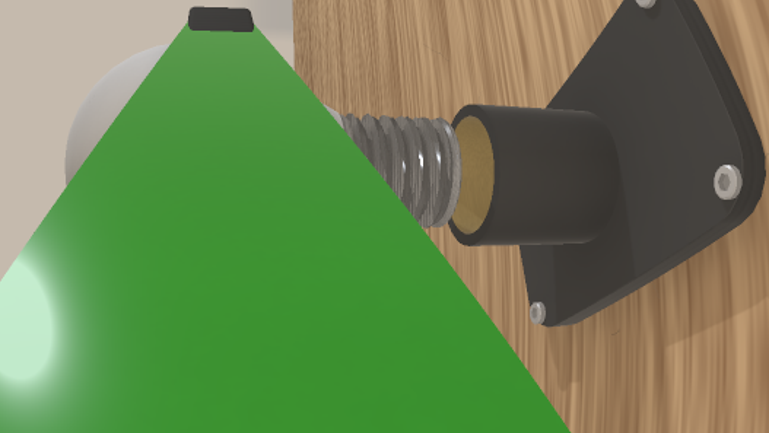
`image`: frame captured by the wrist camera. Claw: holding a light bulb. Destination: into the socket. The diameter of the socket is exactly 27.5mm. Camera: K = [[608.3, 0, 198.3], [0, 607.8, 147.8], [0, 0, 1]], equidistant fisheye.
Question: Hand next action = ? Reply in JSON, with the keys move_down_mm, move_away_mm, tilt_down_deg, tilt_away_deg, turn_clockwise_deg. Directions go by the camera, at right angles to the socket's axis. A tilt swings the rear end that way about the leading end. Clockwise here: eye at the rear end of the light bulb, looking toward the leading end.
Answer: {"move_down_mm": 0.3, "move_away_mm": 0.2, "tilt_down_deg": 0, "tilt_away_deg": 0, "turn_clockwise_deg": 0}
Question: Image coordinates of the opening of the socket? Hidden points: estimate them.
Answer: (467, 174)
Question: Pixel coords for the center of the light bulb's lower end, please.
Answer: (441, 173)
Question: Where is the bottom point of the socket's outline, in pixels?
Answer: (465, 233)
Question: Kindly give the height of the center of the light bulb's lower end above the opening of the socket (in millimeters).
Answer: 7 mm
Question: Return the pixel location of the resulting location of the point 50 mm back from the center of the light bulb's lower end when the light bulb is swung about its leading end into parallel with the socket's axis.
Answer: (224, 167)
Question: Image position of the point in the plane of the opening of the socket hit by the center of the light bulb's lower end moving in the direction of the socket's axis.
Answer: (468, 173)
